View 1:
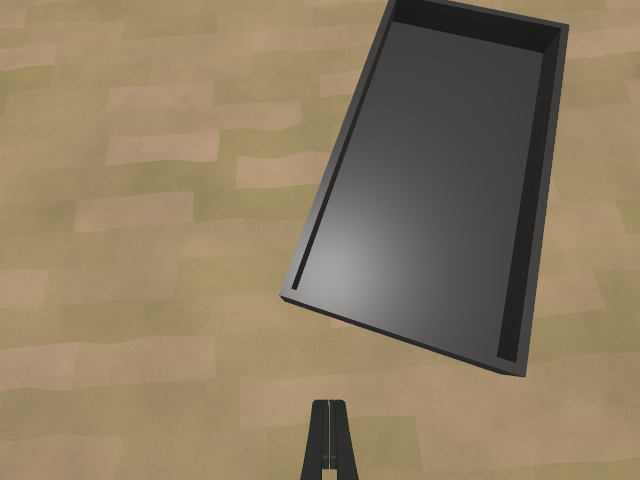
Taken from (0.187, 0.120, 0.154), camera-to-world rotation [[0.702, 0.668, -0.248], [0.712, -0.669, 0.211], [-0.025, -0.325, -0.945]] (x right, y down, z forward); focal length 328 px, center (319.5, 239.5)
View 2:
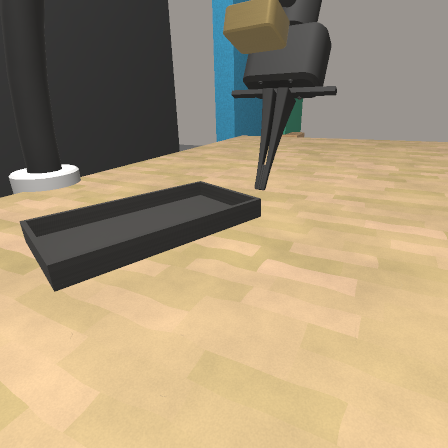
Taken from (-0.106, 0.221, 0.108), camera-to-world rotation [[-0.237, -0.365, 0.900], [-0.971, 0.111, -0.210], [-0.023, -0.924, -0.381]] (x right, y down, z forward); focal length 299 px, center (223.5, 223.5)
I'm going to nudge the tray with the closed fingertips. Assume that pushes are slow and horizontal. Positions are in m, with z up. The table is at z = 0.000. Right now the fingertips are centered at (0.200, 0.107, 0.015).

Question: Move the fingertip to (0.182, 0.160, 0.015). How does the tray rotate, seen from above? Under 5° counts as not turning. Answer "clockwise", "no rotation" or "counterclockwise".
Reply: no rotation
